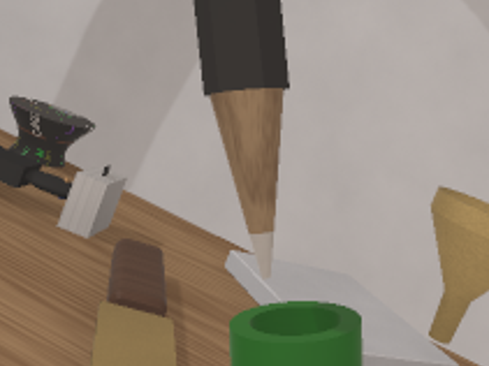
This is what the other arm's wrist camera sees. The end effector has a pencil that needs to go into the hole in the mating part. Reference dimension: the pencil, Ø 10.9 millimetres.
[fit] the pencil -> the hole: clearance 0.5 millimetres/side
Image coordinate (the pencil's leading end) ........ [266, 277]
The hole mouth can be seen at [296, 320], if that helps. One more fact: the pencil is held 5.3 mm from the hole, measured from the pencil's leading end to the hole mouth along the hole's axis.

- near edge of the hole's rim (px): [297, 335]
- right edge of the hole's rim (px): [342, 318]
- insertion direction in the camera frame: [0.01, 0.99, 0.12]
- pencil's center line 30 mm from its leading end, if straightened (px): [260, 40]
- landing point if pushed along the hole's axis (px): [267, 318]
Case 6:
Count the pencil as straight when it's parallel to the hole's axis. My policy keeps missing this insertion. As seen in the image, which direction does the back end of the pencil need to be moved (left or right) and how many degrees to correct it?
Right, 5 degrees
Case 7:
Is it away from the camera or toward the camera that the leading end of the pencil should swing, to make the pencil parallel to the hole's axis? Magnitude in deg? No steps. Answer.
away, 5°
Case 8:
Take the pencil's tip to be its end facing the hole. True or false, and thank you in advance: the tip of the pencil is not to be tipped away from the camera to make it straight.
False
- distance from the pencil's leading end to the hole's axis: 4 mm
